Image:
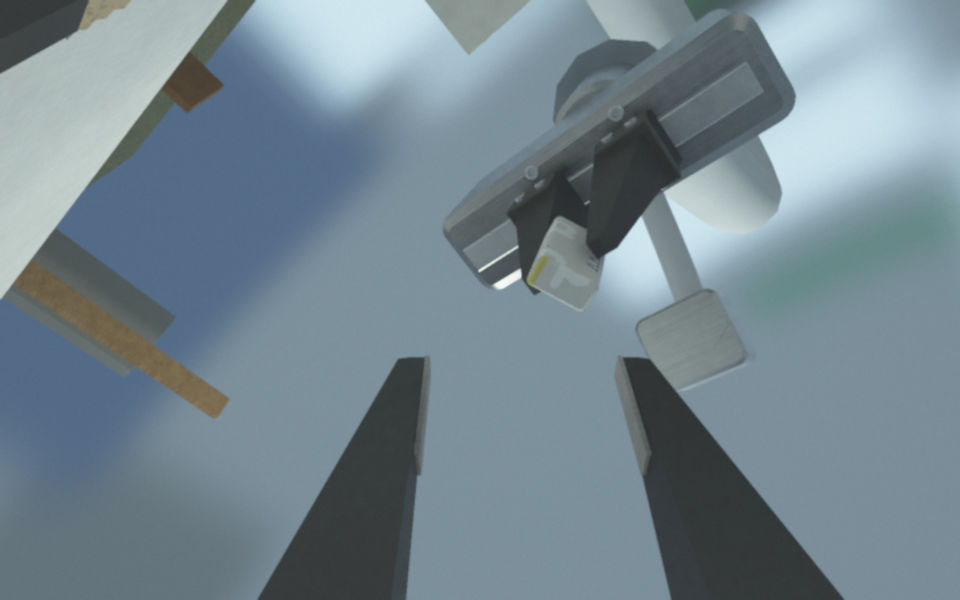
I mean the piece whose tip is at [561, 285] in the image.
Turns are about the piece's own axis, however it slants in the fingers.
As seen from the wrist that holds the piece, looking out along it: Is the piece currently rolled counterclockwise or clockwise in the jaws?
Clockwise
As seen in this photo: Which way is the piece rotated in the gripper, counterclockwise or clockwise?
Counterclockwise
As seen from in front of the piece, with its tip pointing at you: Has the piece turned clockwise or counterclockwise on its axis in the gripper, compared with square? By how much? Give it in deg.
Counterclockwise, 27.0°
